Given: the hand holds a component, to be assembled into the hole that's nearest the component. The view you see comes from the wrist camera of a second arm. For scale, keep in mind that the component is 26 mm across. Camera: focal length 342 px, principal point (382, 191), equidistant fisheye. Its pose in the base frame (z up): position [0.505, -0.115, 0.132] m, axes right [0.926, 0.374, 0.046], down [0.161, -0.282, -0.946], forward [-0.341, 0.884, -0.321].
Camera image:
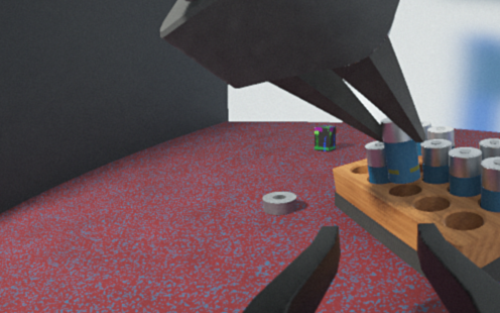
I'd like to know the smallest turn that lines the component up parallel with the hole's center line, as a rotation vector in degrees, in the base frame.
[1, 3, 1]
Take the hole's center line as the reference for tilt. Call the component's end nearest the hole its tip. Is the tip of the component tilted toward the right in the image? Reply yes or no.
yes
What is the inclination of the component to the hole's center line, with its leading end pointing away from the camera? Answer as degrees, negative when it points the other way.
-2
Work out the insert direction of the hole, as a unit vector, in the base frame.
[0.10, 0.14, -0.98]
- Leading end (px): (404, 178)
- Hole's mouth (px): (405, 188)
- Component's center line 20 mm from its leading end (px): (401, 154)
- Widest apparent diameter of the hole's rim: 33 px
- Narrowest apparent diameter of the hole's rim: 13 px
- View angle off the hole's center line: 66°
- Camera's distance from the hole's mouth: 28.3 cm
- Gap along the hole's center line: 0.92 cm
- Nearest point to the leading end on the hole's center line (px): (404, 178)
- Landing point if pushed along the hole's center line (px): (405, 188)
